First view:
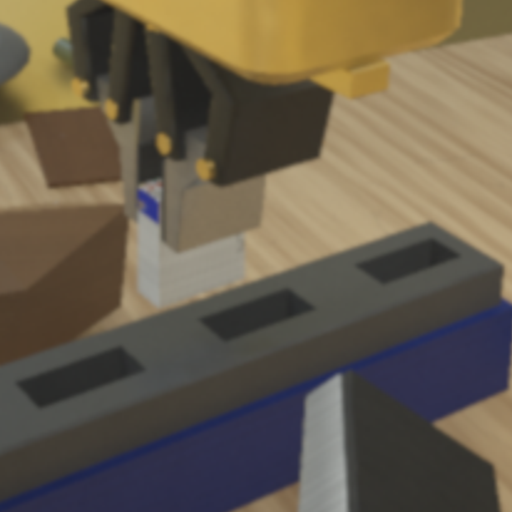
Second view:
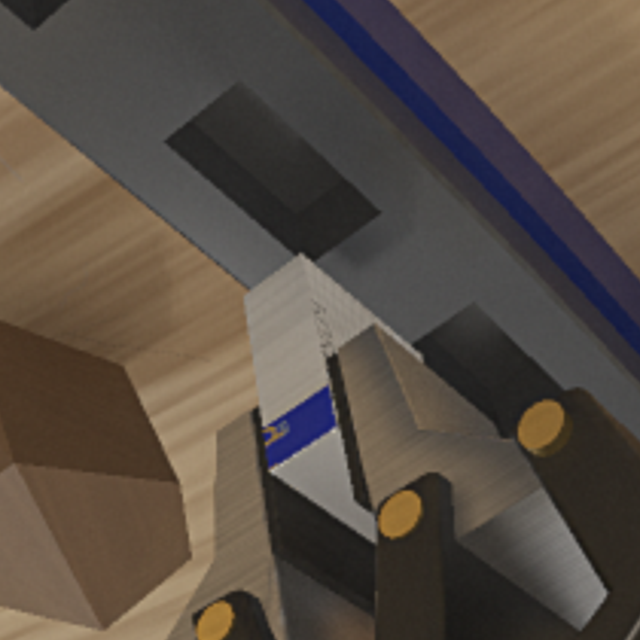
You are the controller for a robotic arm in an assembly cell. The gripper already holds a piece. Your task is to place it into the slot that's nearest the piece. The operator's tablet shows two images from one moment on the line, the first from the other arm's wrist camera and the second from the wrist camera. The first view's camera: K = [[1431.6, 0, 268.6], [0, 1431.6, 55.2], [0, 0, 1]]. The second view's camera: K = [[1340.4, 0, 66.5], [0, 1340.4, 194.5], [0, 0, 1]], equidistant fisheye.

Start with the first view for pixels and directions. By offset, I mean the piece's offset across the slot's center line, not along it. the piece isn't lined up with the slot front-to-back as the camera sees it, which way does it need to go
back, away from the camera
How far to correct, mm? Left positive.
-15.7 mm
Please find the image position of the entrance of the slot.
(257, 313)
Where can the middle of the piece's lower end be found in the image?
(191, 285)
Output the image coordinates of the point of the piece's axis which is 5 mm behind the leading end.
(192, 266)
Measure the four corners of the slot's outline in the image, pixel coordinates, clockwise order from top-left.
(196, 319), (288, 287), (317, 308), (224, 342)
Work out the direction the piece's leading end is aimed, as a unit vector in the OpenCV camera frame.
[-0.03, 0.93, 0.36]
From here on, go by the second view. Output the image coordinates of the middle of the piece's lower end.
(335, 326)
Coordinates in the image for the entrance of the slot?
(276, 178)
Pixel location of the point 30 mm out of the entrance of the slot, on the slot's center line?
(311, 351)
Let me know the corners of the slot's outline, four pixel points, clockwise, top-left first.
(162, 141), (240, 79), (382, 212), (307, 266)
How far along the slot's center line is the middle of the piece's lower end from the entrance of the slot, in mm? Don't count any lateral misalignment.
10.3 mm
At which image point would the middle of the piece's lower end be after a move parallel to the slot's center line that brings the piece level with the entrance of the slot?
(323, 271)
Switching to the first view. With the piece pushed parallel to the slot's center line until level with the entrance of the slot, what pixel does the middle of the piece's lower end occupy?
(191, 323)
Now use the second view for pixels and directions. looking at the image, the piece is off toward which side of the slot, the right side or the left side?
the right side
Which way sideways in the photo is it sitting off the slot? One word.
right
